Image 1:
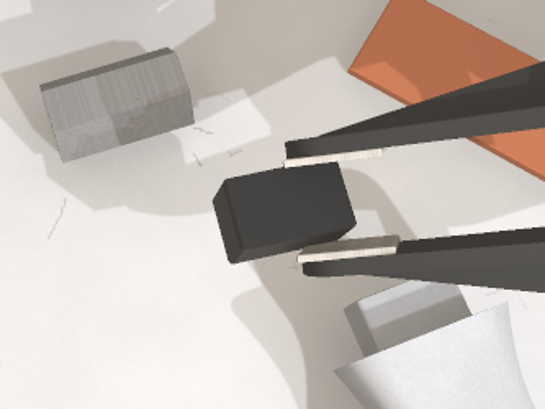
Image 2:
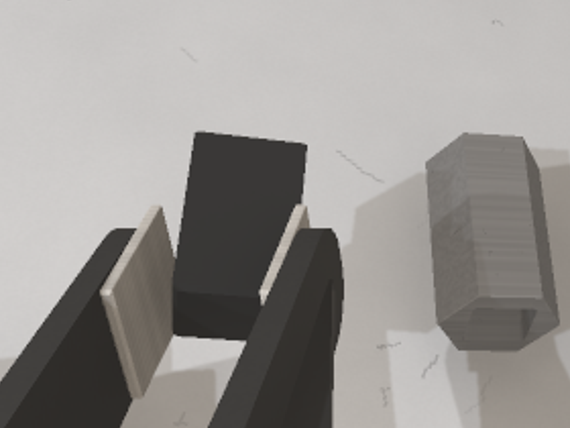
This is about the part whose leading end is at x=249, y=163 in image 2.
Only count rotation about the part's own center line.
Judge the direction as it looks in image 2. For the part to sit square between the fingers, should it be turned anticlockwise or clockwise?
Anticlockwise
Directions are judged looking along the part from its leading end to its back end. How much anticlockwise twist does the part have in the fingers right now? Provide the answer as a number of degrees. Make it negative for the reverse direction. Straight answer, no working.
+17
